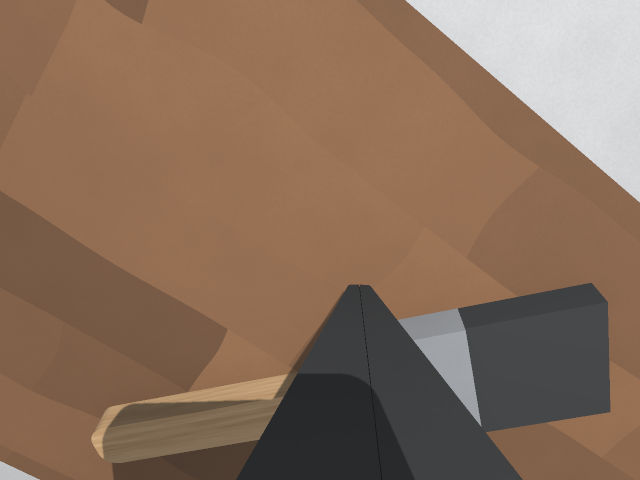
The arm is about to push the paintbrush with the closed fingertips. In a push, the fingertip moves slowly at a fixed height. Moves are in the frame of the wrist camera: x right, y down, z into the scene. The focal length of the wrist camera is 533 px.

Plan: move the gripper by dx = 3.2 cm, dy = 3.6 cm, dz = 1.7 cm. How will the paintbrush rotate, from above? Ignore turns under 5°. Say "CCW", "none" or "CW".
CW
